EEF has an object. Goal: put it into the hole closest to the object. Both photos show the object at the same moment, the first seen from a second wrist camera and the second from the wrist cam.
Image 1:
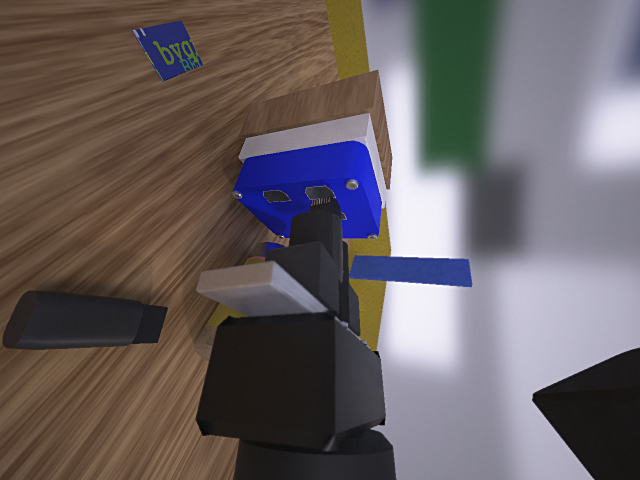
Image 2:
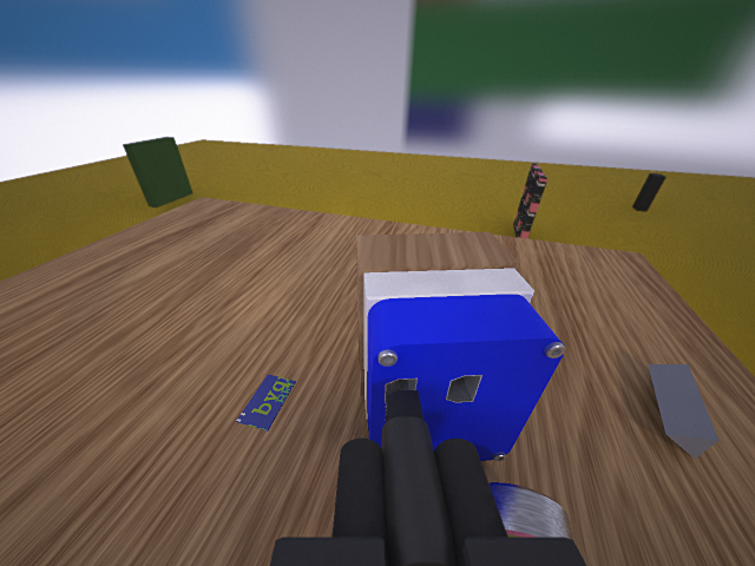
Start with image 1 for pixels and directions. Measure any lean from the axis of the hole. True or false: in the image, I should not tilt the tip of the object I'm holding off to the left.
True

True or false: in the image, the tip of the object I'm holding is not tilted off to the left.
False

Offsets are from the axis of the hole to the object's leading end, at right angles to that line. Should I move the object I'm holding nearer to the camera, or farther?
I should move it farther.

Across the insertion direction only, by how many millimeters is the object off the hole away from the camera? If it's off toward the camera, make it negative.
-4.0 mm

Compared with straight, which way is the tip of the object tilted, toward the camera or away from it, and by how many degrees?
Away from the camera, 8.4°

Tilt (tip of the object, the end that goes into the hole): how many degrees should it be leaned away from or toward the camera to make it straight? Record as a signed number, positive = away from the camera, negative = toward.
-8.4°

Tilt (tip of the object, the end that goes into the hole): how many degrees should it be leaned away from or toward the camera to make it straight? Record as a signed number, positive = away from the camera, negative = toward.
-8.4°

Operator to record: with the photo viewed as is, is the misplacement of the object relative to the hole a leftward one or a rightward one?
Rightward
